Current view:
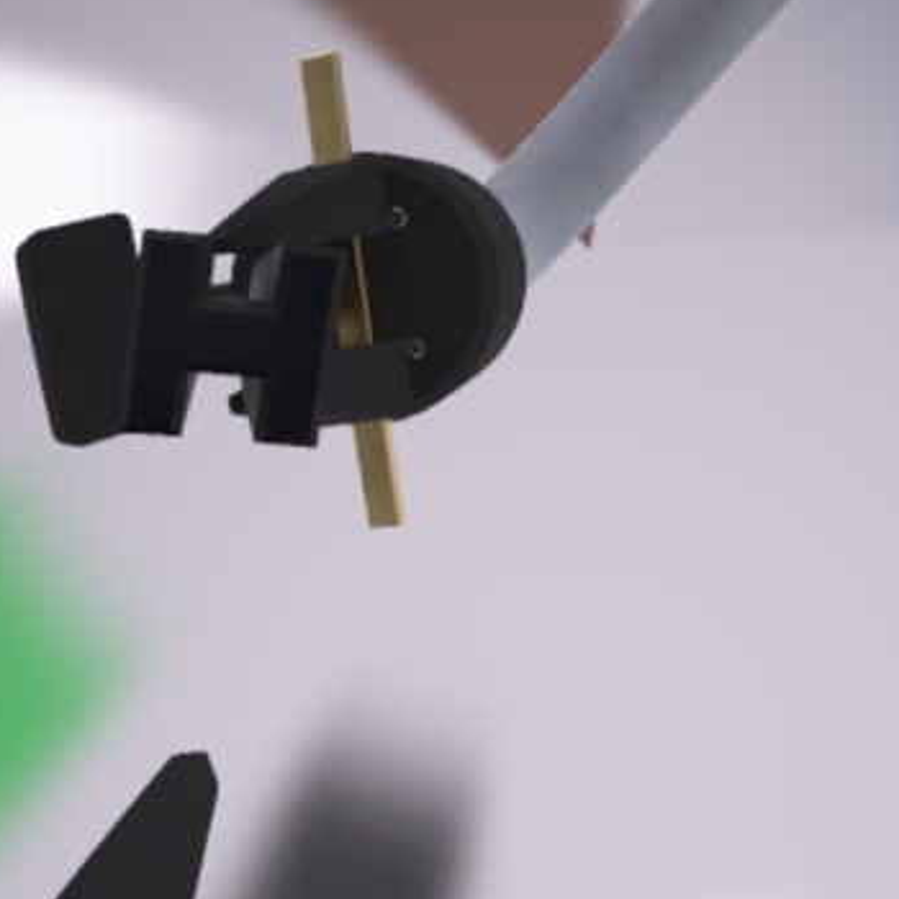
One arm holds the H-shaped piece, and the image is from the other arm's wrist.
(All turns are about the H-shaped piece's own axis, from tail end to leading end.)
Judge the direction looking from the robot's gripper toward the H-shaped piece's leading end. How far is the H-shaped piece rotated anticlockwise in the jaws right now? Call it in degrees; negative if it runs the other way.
18
